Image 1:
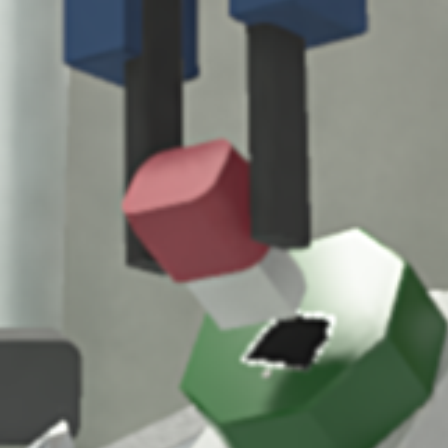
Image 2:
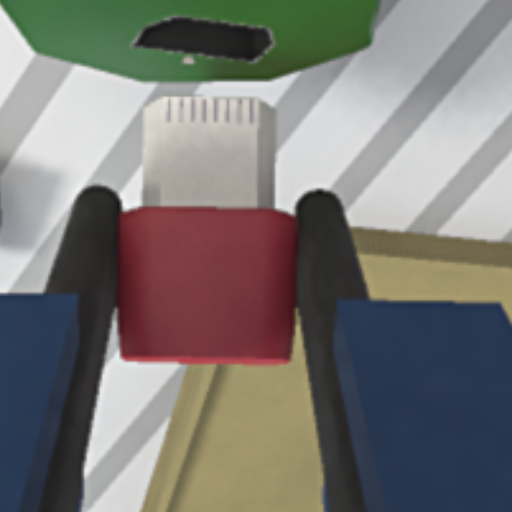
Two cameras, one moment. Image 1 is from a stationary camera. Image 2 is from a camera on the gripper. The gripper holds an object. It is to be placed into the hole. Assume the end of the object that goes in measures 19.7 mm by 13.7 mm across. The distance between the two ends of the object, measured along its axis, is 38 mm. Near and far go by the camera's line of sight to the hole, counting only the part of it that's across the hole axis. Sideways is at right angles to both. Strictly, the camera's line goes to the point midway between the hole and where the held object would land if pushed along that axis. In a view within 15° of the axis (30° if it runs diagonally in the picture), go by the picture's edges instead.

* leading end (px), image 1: (268, 300)
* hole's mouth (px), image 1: (292, 339)
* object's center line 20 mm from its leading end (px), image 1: (220, 235)
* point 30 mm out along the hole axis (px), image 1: (221, 244)
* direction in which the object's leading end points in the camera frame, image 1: [0.49, 0.68, 0.54]
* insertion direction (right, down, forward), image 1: [0.49, 0.68, 0.54]
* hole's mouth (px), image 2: (207, 38)
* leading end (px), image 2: (210, 109)
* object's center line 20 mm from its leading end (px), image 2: (207, 240)
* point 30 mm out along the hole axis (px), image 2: (204, 230)
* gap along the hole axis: 11.6 mm
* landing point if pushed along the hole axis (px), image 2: (211, 36)
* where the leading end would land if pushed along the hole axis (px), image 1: (295, 336)

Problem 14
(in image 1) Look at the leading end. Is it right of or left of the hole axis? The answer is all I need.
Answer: right

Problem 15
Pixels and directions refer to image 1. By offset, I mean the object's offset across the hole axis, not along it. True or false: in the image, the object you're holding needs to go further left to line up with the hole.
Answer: True

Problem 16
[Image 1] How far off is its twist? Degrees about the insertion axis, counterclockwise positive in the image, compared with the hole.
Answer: +18

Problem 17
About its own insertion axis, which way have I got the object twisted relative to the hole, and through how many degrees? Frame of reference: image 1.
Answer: Counterclockwise, through 18 degrees.

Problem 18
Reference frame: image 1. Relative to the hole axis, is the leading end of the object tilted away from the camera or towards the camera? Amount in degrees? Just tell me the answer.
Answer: 0°

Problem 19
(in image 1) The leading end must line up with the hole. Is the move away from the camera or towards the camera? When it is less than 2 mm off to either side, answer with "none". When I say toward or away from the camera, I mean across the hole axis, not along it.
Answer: none
